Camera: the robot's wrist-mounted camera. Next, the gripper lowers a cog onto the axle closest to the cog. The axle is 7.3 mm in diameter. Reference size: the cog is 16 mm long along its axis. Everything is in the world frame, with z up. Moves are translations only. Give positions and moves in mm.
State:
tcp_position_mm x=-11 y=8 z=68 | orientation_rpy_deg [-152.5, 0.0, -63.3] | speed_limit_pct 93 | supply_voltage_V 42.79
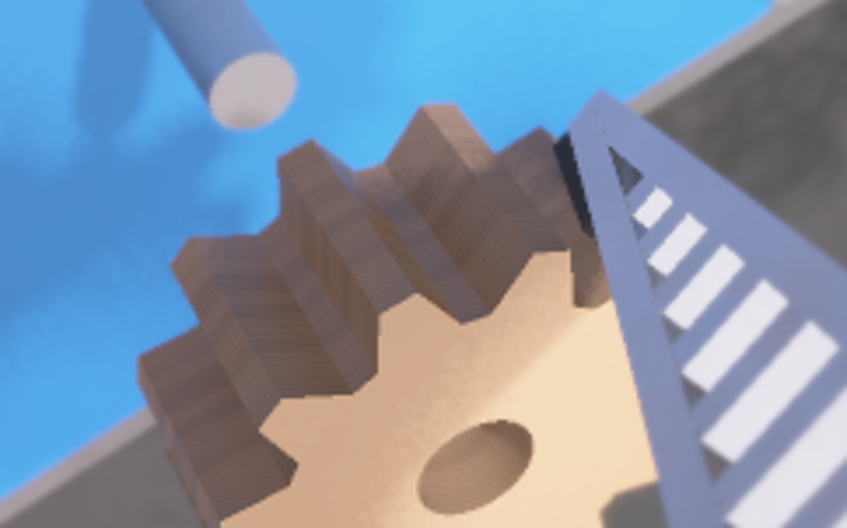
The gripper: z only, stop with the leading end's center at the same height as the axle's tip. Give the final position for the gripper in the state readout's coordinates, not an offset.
x=-11 y=8 z=42
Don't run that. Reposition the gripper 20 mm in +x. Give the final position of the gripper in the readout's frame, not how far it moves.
x=9 y=8 z=68
